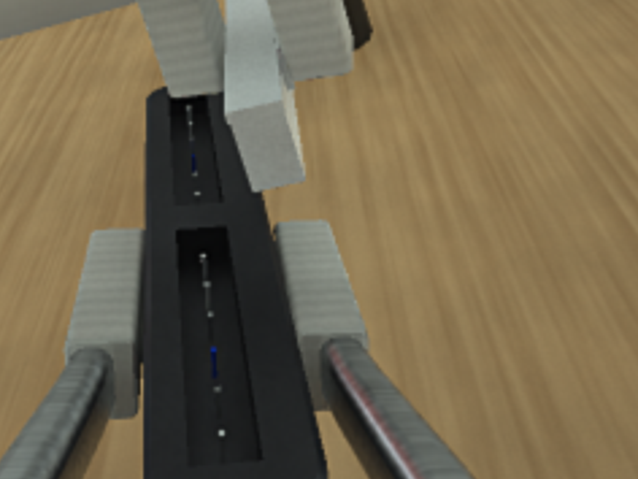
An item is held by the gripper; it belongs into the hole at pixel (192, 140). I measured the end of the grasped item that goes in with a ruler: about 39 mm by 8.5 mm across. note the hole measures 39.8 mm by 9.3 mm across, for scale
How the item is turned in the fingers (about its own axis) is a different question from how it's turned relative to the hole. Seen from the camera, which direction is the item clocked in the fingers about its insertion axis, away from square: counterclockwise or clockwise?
counterclockwise
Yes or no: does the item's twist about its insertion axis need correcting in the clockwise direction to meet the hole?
No
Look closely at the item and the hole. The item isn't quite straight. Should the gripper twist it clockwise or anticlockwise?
anticlockwise
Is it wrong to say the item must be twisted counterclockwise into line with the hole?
No
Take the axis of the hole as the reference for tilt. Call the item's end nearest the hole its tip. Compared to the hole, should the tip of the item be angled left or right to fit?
Left.
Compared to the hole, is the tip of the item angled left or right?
Right.
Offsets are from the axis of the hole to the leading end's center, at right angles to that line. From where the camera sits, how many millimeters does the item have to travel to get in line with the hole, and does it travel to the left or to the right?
16.1 mm, to the left
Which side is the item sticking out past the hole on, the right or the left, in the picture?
right
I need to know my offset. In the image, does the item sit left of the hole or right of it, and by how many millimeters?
Right of it, 16.1 mm
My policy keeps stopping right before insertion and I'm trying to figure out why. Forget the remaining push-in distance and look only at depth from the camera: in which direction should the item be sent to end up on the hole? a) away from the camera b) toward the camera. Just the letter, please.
a
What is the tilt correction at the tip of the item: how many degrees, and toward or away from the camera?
2° toward the camera
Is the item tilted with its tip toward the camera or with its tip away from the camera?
It's tilted 2° with its tip away from the camera.
